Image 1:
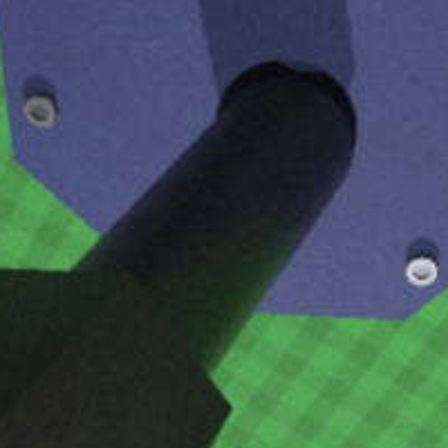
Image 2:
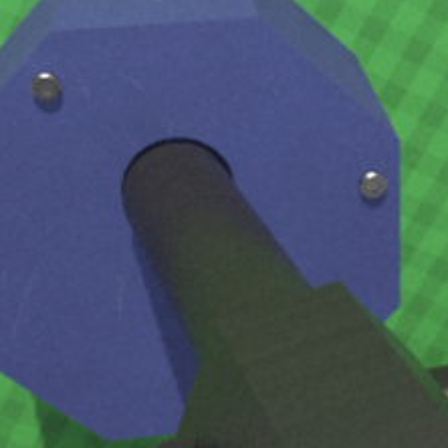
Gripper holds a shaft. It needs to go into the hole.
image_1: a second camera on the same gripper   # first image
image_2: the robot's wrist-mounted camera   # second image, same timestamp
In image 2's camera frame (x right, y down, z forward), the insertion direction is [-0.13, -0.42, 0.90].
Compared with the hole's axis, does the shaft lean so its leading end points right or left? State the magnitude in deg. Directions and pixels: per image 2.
13° left
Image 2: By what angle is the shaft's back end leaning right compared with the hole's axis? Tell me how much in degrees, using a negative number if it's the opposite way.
13
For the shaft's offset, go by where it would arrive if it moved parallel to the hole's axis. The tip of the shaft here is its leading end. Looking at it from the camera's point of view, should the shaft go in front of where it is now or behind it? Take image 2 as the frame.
behind
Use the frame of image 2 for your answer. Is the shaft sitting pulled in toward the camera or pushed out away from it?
Pulled in toward the camera, 0.8 mm.
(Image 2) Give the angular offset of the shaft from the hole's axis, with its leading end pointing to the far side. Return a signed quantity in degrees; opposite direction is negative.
0
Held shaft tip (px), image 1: (287, 143)
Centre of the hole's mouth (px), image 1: (285, 128)
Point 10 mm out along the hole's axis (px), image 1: (278, 157)
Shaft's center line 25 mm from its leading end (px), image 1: (226, 219)
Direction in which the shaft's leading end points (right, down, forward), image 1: [0.35, -0.53, 0.78]
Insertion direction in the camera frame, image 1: [0.13, -0.56, 0.82]
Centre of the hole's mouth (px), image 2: (178, 190)
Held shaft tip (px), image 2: (175, 193)
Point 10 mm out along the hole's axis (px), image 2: (179, 213)
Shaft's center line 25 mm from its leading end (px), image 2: (211, 253)
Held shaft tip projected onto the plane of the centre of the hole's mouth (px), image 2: (175, 186)
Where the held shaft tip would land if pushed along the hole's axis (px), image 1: (289, 134)
